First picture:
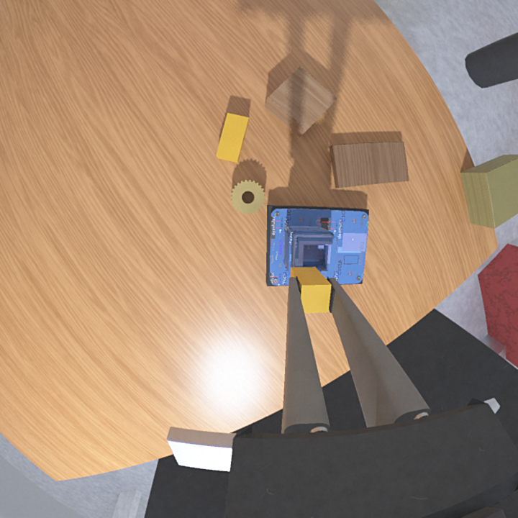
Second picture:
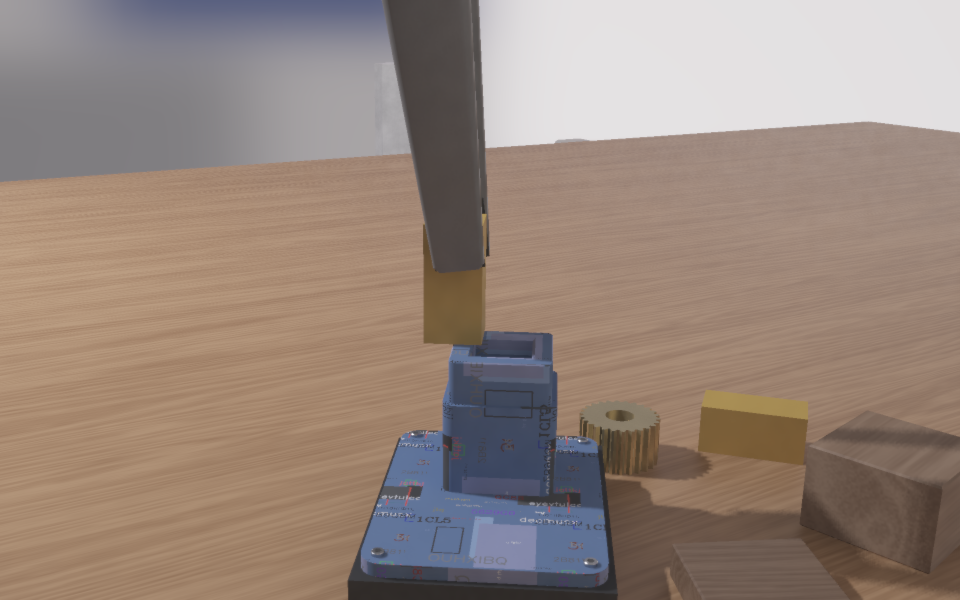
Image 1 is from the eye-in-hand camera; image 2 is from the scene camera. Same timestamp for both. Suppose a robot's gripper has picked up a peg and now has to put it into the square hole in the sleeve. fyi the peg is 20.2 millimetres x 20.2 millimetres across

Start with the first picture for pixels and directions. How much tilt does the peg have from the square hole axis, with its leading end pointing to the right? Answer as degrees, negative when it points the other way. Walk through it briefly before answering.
Leading end at (302, 279)
30 mm back along its center line: (311, 292)
If it were straight, that would be at (311, 292)
The difference has a component of 0.0 px to the right
At about 1.37 px/mm, that's 0.0 / 1.37 = 0.0 mm
Its tail end leans asin(0.0 / 30) = 0° that way
=> 0
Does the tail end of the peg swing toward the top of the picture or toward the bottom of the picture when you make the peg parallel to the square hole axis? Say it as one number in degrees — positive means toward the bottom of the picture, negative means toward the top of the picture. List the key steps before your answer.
Leading end at (302, 279)
30 mm back along its center line: (311, 292)
If it were straight, that would be at (311, 292)
The difference has a component of 0.1 px toward the bottom of the picture
At about 1.32 px/mm, that's 0.1 / 1.32 = 0.1 mm
Its tail end leans asin(0.1 / 30) = 0° that way
=> 0
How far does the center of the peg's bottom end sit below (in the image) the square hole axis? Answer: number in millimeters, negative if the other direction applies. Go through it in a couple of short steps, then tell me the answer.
Leading end at (302, 279), square hole at (315, 258)
Gap along the axis ≈ 0.2 mm
Pushed straight in, it lands at (302, 279)
Its miss has a component of 20.8 px toward the bottom of the picture
Scale that way ≈ 1.19 px/mm
Offset = 20.8 / 1.19 = 17.5 mm
=> 17.5
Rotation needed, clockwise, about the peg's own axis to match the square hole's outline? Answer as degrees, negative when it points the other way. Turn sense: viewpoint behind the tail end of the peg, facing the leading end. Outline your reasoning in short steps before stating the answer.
Across its leading end, its midline runs from (290, 279) to (314, 278)
Matched to the square hole, that would run from (290, 279) to (314, 278)
So it's rolled about 0°
=> 0
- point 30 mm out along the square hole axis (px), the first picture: (326, 268)
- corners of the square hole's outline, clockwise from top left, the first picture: (304, 245), (328, 245), (327, 270), (302, 270)
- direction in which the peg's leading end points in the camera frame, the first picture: [-0.06, -0.25, 0.97]
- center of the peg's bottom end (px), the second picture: (455, 335)
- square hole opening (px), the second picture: (502, 346)
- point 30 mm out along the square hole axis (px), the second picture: (504, 262)
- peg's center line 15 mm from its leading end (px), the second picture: (455, 295)
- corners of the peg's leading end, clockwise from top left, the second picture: (430, 325), (485, 327), (481, 345), (423, 343)
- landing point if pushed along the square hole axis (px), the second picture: (455, 335)
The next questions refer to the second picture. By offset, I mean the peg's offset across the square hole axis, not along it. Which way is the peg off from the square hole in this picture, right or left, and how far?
Left, 16.8 mm
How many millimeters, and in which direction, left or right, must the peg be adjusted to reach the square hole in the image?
16.8 mm, right
